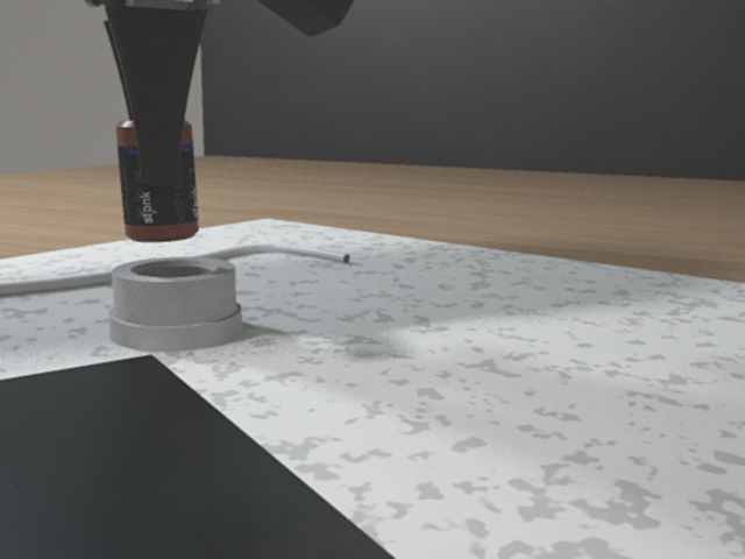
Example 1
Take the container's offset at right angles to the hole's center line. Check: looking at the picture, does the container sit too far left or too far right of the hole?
Too far left
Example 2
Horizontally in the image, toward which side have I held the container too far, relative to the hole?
The left.
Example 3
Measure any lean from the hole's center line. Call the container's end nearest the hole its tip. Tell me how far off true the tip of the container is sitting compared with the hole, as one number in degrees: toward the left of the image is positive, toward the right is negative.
-2°
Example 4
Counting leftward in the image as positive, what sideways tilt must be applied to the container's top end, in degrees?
-2°
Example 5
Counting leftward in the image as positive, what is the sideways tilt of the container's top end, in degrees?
2°
